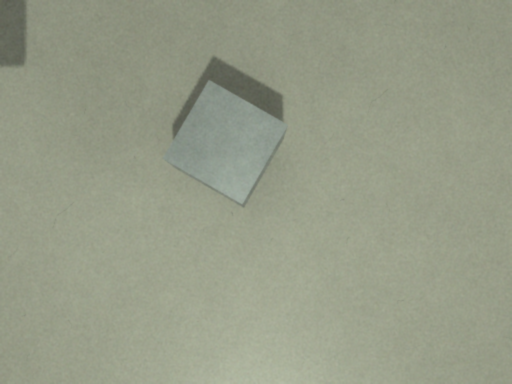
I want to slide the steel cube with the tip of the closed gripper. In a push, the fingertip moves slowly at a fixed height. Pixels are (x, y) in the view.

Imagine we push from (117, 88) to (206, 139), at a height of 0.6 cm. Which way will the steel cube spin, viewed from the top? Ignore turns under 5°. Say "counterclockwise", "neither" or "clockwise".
neither
